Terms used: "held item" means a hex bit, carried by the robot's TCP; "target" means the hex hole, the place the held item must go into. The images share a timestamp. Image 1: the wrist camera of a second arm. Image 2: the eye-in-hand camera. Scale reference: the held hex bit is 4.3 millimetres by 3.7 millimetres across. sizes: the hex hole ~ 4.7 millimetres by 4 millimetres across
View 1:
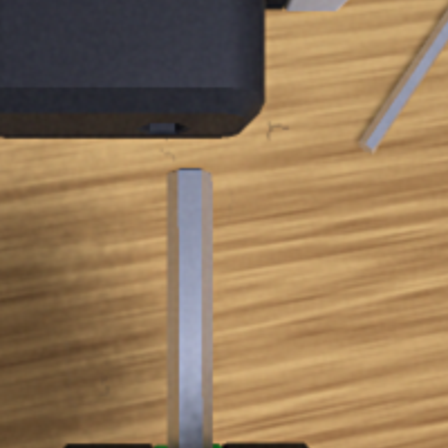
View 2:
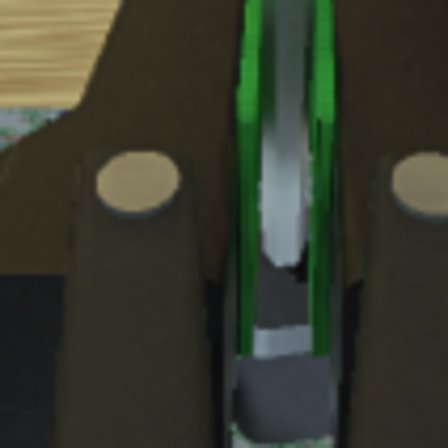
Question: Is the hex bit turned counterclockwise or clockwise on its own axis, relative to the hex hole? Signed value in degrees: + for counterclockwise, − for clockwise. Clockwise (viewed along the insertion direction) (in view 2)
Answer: +1
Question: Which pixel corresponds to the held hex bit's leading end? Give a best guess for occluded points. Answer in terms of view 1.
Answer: [189, 171]
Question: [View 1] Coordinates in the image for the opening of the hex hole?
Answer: [163, 129]
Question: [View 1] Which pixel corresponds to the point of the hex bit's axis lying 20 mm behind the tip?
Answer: [189, 387]
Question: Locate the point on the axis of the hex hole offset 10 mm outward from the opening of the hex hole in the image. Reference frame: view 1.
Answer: [163, 237]
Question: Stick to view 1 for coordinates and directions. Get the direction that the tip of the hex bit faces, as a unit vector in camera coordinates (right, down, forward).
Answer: [0.00, -1.00, -0.03]
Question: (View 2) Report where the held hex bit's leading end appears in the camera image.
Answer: [284, 246]
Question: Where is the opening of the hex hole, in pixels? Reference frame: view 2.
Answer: [306, 258]
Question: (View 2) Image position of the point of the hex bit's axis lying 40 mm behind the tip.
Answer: [287, 49]
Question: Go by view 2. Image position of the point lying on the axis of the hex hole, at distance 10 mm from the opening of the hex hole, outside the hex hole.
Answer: [308, 219]
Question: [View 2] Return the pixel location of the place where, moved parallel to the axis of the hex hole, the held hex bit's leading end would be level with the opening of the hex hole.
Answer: [283, 260]
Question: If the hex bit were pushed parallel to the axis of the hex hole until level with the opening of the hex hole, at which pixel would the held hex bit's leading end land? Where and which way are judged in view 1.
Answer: [189, 129]
